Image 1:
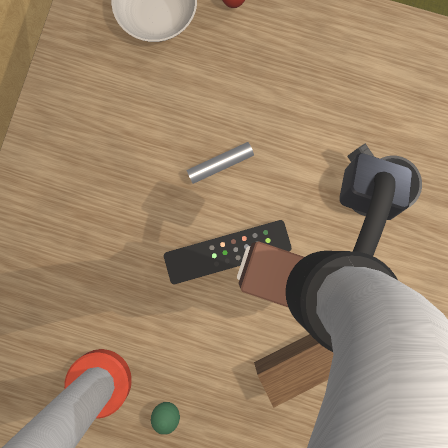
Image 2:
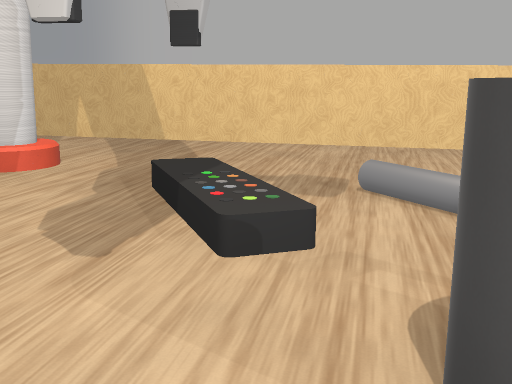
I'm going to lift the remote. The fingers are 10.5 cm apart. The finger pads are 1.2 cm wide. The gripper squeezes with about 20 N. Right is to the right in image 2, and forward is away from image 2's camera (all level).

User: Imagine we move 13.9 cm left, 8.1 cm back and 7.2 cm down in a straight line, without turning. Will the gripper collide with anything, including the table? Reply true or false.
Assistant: true
